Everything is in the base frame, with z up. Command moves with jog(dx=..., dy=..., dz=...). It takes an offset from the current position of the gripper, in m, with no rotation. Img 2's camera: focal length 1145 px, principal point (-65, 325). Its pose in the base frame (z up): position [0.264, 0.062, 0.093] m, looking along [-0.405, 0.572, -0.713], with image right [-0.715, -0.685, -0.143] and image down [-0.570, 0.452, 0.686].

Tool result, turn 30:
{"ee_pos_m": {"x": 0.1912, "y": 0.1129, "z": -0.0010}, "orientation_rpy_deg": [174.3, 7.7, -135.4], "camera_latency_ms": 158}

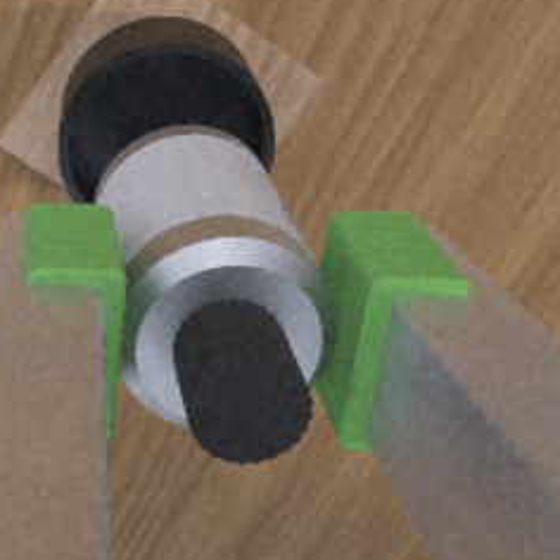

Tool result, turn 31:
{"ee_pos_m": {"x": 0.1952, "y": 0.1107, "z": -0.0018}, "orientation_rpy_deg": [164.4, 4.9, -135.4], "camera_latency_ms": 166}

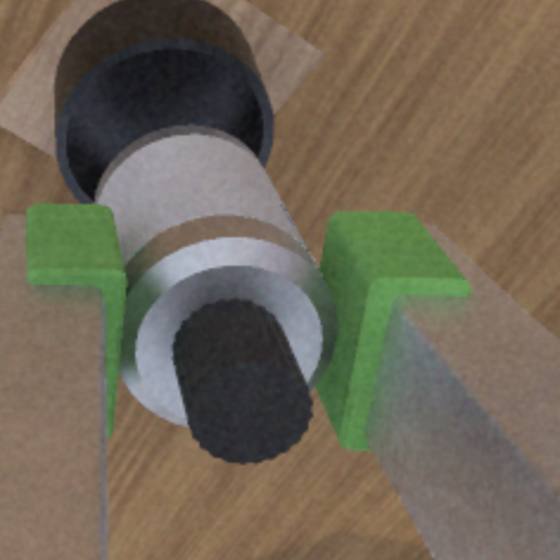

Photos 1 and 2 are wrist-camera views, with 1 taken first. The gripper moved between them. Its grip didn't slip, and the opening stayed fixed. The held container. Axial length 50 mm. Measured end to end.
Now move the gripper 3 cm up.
jog(dx=0.0000, dy=0.0000, dz=0.0300)
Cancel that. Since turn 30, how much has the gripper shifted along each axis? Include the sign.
{"x": 0.0040, "y": -0.0022, "z": -0.0008}
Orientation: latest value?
[164.4, 4.9, -135.4]
